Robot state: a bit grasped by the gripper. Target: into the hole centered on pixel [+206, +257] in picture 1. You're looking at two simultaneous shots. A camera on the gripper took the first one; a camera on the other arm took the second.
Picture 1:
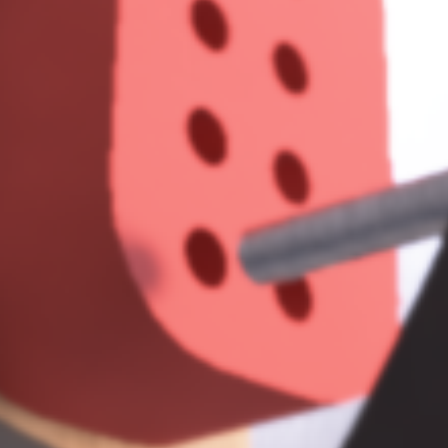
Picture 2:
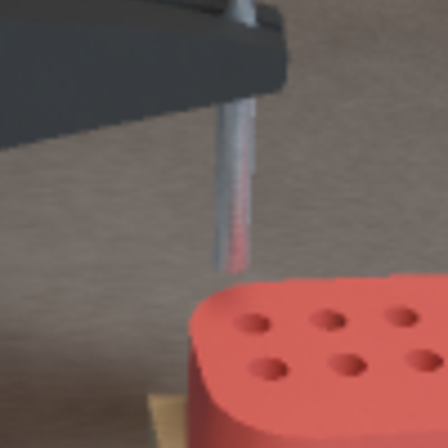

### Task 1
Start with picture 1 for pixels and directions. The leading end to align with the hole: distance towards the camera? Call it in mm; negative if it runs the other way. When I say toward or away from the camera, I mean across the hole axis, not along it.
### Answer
-4

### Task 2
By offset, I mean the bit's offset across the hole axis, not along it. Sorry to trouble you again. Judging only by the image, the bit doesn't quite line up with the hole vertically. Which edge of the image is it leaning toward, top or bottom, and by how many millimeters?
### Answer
Bottom, 1 mm

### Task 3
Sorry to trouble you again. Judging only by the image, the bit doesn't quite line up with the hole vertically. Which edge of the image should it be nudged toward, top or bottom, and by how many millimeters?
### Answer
Top, 1 mm

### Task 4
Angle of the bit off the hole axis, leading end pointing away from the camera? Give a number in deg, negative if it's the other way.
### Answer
-1
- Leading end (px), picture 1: x=252, y=258
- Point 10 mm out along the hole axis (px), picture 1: x=303, y=225
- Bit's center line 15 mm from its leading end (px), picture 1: x=417, y=209
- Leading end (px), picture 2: x=230, y=266
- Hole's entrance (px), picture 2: x=252, y=323
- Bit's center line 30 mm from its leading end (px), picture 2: x=237, y=57
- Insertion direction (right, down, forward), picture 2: [0.05, 0.78, 0.62]
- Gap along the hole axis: 7 mm
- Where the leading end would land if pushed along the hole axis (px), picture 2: x=227, y=313
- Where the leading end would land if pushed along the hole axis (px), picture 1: x=180, y=282

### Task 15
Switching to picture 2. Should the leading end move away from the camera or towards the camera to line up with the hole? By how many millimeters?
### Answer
Towards, 2 mm
